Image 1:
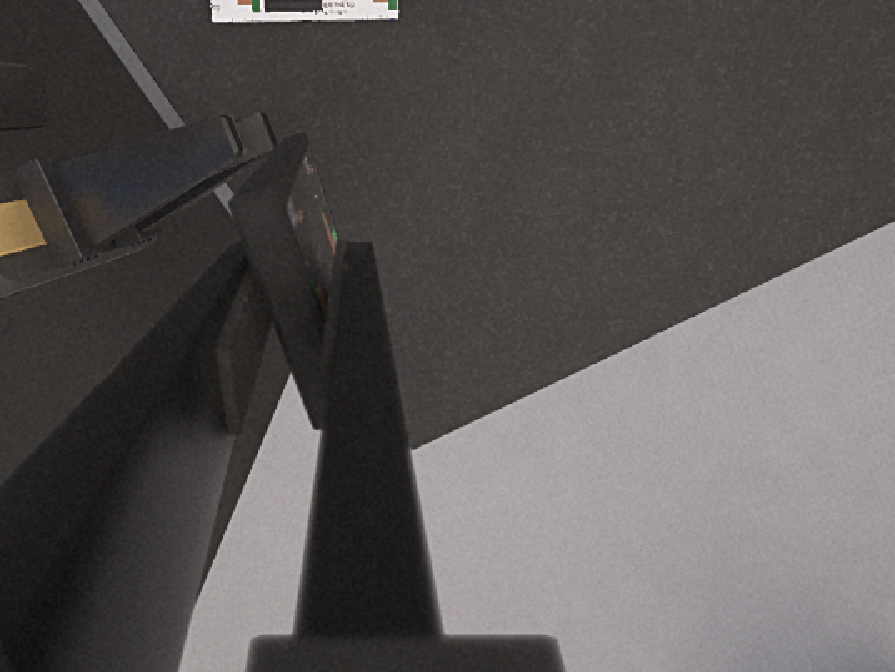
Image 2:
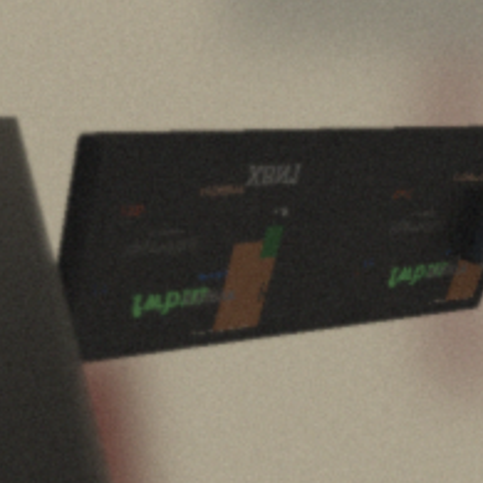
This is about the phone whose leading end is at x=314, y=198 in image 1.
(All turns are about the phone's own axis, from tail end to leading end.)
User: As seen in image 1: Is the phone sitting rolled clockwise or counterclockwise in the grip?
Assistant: Counterclockwise

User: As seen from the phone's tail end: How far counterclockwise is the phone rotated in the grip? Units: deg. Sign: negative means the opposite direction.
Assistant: 16

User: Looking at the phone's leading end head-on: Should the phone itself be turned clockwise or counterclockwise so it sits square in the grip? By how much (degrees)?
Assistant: 16 deg counterclockwise

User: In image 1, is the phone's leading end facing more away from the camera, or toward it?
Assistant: Away

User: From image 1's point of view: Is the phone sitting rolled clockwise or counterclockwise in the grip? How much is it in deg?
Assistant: 16 deg counterclockwise
